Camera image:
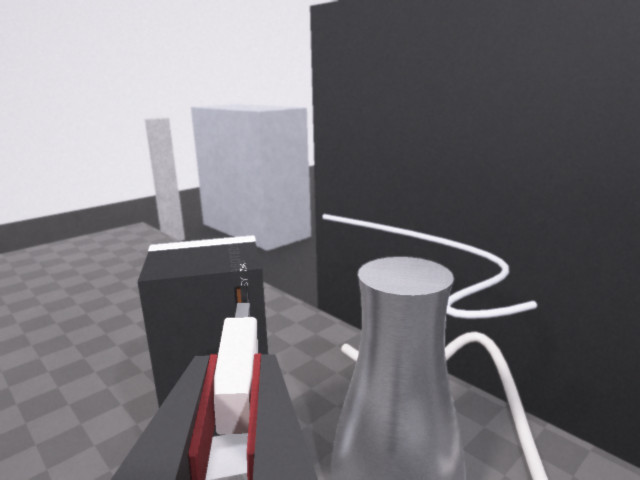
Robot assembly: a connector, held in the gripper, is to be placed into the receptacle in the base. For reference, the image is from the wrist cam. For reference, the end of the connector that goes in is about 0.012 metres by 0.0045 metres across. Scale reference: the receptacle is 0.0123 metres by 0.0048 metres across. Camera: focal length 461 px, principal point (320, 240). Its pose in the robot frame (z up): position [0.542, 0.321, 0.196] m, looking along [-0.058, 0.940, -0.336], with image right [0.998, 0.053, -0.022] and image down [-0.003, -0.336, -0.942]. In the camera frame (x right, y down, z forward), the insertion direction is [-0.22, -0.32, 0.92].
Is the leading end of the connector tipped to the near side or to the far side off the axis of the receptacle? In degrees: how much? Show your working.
If it were straight, the connector would be seen about 29° from end-on
It's seen about 34° from end-on
Its rear end leans 34 - 29 = 5° to the far side, so its leading end points to the near side
Answer: near side, 5°
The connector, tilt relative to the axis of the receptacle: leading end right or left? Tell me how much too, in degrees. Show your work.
Leading end at (243, 317)
30 mm back along its center line: (237, 374)
If it were straight, that would be at (250, 365)
The difference has a component of 14.2 px left
At about 3.45 px/mm, that's 14.2 / 3.45 = 4.1 mm
Its rear end leans asin(4.1 / 30) = 8° that way, so its leading end points right
Answer: right, 8°
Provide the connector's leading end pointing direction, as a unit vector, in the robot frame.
[-0.13, 0.99, 0.08]
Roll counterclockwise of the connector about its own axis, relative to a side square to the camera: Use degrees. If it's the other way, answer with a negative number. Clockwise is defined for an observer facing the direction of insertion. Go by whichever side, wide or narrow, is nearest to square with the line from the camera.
+7
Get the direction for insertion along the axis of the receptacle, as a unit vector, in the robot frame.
[-0.27, 0.96, 0.00]
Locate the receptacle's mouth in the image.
(242, 301)
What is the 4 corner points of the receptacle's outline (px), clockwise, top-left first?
(234, 287), (247, 286), (249, 314), (236, 316)
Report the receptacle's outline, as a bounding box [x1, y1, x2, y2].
[234, 286, 249, 316]
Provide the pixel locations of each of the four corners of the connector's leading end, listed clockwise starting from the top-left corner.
(236, 302), (249, 302), (250, 331), (238, 331)
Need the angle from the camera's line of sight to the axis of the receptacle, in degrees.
27°
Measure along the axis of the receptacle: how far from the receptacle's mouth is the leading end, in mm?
12.4 mm
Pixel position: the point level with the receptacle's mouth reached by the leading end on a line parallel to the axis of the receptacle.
(241, 301)
